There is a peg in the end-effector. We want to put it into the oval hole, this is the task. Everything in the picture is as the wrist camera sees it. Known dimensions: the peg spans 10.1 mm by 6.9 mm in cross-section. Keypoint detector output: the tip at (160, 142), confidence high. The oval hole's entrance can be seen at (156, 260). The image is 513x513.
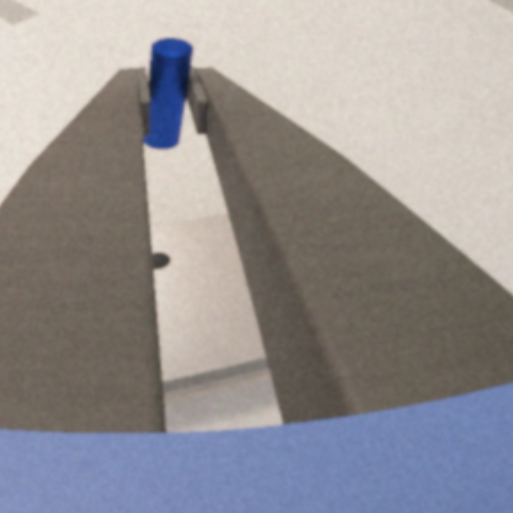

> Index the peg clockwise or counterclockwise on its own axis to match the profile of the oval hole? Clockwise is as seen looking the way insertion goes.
Counterclockwise

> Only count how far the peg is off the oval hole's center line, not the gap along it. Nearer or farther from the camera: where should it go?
farther

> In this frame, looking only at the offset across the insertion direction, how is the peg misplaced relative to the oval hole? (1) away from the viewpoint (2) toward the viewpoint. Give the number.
2

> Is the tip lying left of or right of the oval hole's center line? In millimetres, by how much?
Right, 0.6 mm

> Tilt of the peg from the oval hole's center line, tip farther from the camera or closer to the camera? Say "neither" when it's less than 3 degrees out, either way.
Closer

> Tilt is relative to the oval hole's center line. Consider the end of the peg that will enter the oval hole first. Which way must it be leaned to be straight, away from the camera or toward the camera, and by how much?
Away from the camera, 5°

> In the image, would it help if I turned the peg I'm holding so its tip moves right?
Yes

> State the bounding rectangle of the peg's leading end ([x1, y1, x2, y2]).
[145, 134, 176, 149]

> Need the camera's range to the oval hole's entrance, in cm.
23.7 cm

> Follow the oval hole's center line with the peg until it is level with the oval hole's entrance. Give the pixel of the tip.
(158, 273)

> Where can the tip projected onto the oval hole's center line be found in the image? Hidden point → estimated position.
(158, 126)
